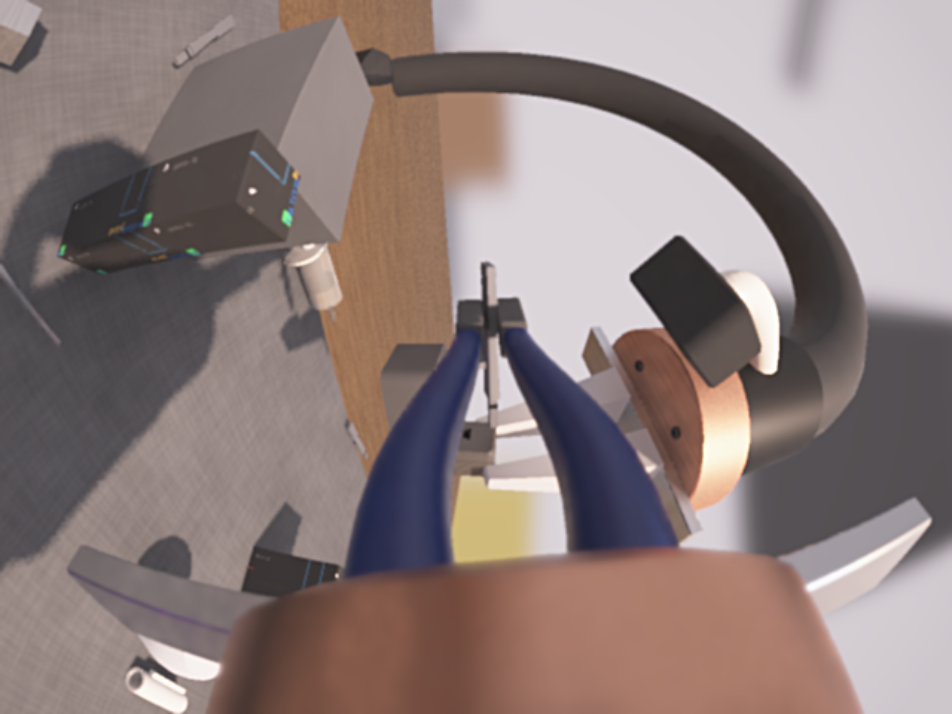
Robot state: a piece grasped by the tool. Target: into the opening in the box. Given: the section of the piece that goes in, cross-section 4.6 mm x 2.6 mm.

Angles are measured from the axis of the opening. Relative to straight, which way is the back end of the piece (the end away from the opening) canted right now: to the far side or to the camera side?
Far side

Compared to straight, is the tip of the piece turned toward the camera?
Yes

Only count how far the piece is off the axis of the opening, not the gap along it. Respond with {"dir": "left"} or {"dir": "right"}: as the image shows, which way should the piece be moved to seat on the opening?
{"dir": "left"}
